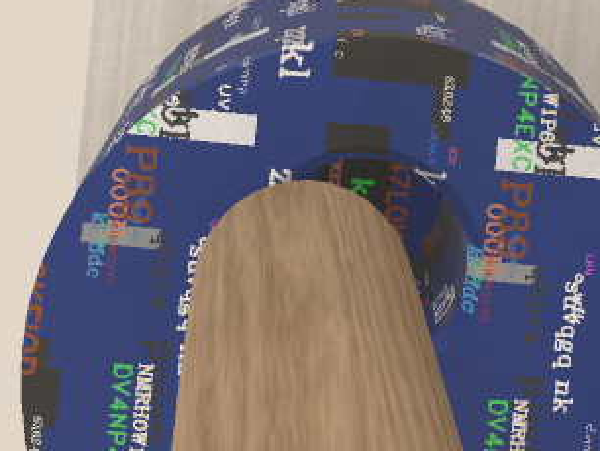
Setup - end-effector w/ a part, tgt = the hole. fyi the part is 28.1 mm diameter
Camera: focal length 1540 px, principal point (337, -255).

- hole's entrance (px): (362, 266)
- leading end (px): (302, 290)
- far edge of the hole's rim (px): (362, 371)
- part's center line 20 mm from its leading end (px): (307, 352)
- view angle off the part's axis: 20 degrees
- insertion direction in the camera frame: [0.00, 0.00, 1.00]
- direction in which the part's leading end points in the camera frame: [-0.05, 0.00, 1.00]
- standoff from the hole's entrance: 11.0 mm
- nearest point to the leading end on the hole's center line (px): (364, 295)
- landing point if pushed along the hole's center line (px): (304, 261)

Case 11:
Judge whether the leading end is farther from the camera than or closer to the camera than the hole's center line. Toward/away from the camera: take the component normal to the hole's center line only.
closer

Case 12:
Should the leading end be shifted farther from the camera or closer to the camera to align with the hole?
farther

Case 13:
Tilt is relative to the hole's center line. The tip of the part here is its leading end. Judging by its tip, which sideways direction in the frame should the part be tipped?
Right
